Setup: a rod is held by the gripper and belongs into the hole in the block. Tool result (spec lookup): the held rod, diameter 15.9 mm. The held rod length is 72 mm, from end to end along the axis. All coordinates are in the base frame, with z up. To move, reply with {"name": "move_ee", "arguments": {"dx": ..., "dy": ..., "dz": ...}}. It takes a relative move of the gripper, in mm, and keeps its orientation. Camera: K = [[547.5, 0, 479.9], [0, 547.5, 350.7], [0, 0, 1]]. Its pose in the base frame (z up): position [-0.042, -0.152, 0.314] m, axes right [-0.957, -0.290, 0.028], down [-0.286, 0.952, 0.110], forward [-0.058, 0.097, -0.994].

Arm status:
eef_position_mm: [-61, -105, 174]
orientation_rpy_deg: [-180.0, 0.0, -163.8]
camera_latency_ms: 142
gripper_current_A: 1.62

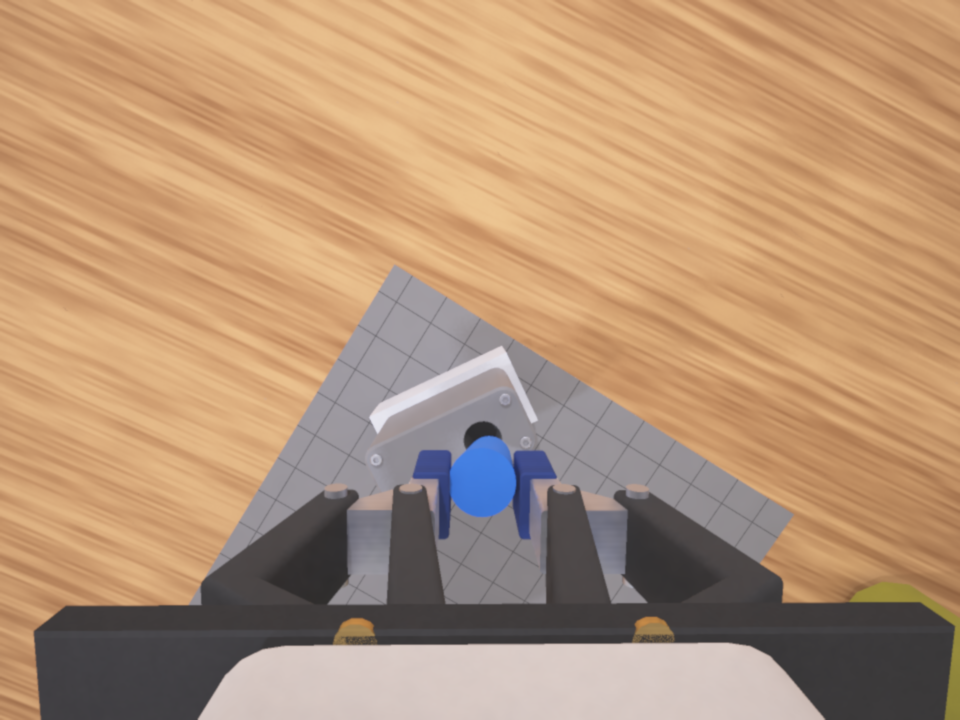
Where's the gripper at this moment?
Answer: [-61, -105, 174]

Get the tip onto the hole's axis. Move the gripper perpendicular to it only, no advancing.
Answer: {"name": "move_ee", "arguments": {"dx": 1, "dy": 2, "dz": 0}}

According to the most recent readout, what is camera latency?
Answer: 142 ms
